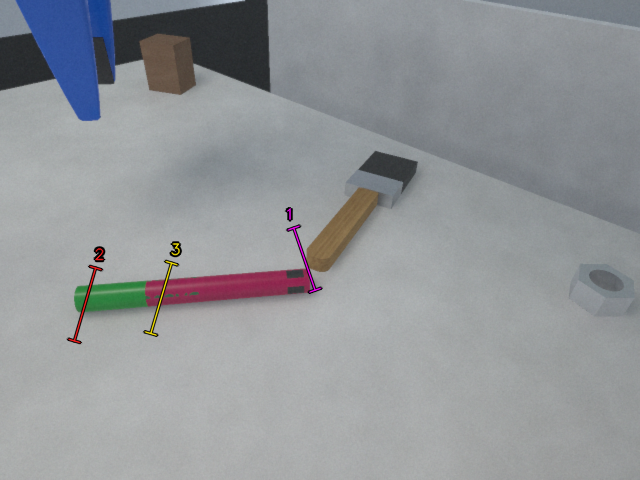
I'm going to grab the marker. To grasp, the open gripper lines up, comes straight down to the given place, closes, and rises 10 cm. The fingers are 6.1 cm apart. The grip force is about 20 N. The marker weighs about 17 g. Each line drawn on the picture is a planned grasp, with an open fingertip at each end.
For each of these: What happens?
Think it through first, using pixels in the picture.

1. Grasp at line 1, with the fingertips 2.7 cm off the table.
Open fingertips: (293, 228) and (315, 290)
Way in: clear.
Between the pads: nothing. They close 1.1 cm short of it.
Answer: The fingers miss it, and close on air.
